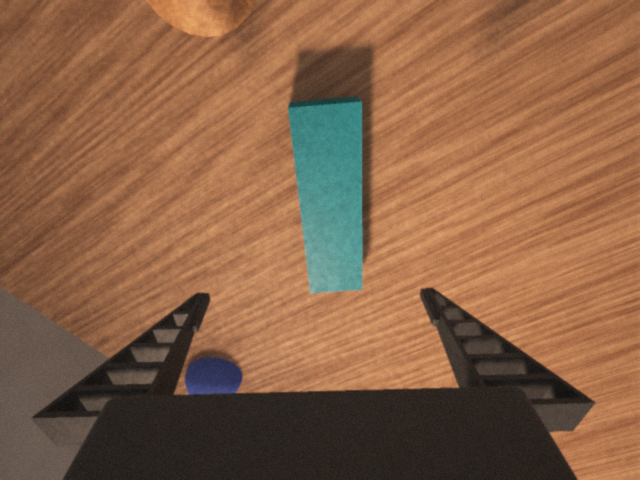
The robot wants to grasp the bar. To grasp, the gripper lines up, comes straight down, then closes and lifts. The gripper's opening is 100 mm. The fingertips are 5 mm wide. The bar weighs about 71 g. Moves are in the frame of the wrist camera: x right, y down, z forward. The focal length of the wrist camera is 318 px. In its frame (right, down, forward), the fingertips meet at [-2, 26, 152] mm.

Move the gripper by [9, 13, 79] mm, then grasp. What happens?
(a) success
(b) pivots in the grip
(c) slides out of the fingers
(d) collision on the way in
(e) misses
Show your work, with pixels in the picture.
Open fingertips: [260, 295] and [398, 292]
Their height above the table: 12 mm
Way in: clear.
Between the pads: nothing. They close 3 mm to the side of it.
Answer: e
